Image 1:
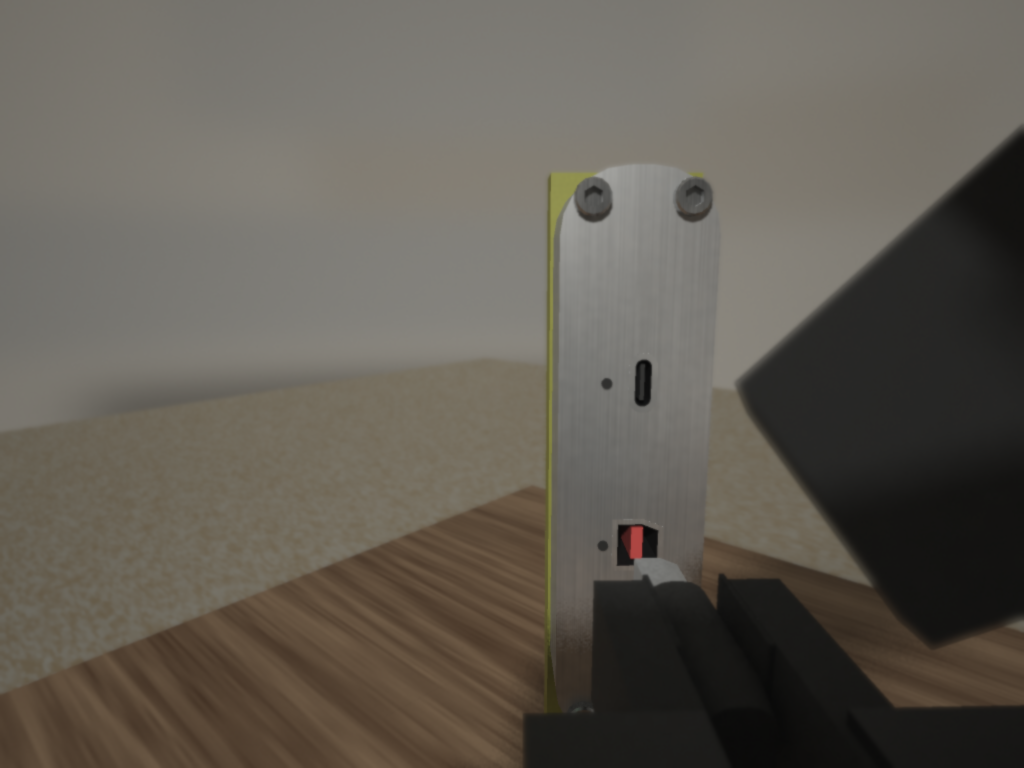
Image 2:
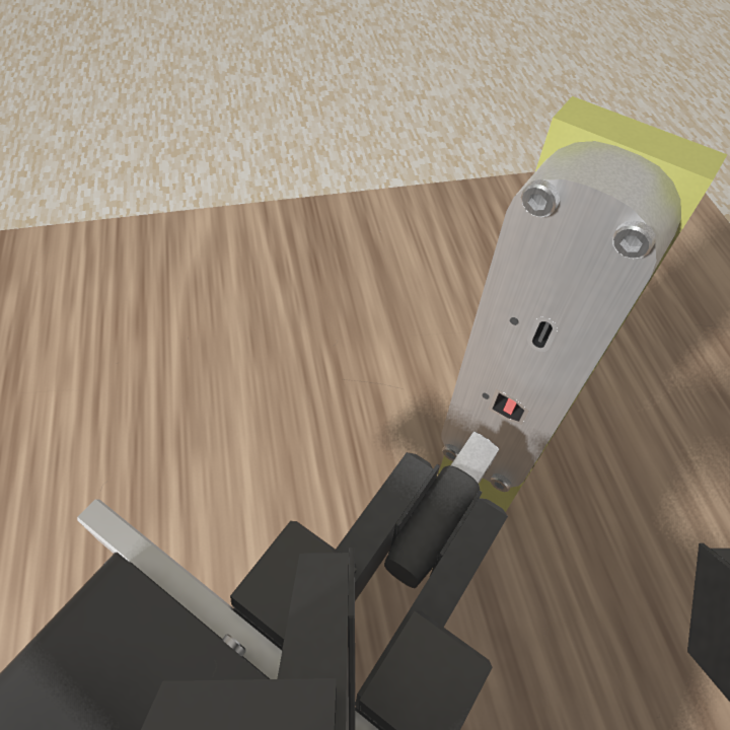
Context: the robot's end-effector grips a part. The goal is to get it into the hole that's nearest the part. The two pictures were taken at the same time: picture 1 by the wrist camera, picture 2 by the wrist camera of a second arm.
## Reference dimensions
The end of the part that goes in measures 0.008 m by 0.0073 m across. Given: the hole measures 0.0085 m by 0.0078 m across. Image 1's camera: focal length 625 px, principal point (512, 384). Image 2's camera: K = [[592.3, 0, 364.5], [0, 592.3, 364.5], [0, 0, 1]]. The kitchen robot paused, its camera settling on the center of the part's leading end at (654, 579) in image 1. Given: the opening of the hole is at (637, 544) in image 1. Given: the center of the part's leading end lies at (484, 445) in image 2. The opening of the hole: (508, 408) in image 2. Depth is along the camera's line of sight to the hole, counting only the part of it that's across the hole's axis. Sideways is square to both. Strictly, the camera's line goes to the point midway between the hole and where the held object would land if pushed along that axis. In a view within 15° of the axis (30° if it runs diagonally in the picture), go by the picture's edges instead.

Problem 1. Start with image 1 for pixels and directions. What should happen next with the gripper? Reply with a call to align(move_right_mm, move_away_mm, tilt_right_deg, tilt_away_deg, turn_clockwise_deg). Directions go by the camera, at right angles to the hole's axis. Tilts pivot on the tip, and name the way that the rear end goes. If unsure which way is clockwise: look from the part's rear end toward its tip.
align(0.0, 0.0, 0, 0, 0)
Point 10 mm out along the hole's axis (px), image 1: (649, 569)
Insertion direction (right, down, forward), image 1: [-0.02, -0.18, 0.98]
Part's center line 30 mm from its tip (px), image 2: (421, 542)
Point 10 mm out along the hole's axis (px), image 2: (490, 435)
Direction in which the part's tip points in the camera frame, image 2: [0.57, -0.66, 0.48]
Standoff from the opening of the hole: 13 mm
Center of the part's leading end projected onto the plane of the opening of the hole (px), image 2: (508, 408)
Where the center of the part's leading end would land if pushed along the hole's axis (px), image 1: (637, 544)
